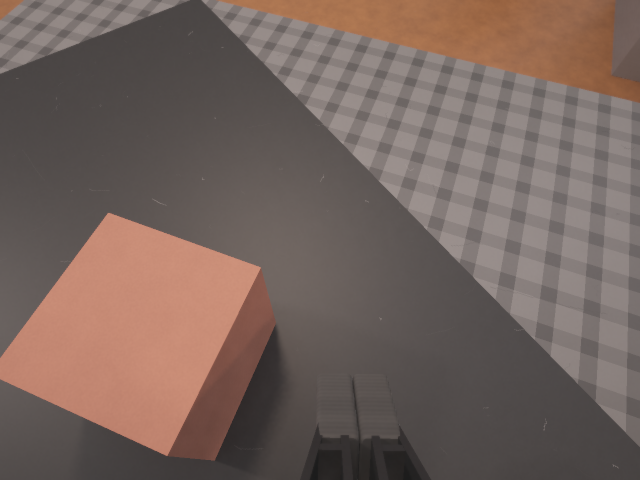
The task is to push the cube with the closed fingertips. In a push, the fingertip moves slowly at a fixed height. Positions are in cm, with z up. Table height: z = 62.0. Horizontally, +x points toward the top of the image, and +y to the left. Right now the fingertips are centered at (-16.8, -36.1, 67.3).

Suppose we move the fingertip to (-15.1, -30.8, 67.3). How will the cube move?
It slides along with almost no turn.
